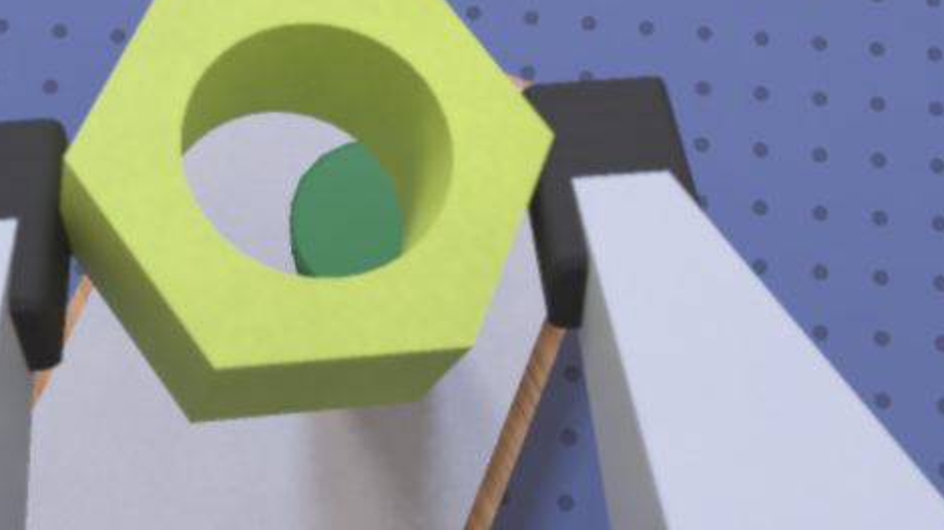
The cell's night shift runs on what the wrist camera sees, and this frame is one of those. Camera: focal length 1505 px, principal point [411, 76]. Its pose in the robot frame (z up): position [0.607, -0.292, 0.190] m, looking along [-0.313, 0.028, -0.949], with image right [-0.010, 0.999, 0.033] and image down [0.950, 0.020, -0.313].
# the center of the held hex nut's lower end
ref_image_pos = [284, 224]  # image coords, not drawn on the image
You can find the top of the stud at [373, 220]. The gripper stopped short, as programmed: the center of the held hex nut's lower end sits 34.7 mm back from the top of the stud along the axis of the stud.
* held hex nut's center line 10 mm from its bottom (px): [309, 168]
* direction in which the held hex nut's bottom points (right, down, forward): [-0.23, 0.43, 0.87]
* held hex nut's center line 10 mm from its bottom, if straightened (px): [276, 188]
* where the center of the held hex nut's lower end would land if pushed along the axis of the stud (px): [302, 309]
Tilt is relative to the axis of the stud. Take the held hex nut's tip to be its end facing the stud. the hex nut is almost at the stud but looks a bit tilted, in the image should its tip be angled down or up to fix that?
its tip should be angled up.
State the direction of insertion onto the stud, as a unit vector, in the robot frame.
[0.00, 0.00, -1.00]
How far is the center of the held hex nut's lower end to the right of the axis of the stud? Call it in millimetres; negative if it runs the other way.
-6
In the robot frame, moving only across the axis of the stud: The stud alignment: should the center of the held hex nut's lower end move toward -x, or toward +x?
-x
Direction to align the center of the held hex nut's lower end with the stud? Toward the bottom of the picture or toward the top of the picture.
up
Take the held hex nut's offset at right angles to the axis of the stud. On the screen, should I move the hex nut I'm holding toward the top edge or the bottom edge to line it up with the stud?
top
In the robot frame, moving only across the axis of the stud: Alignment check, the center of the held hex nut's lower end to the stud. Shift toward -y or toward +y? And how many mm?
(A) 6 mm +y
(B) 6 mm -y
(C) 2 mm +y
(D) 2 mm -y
A
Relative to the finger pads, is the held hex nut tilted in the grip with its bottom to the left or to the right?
left
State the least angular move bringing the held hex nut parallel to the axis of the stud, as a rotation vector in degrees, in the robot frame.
[11, 8, 0]
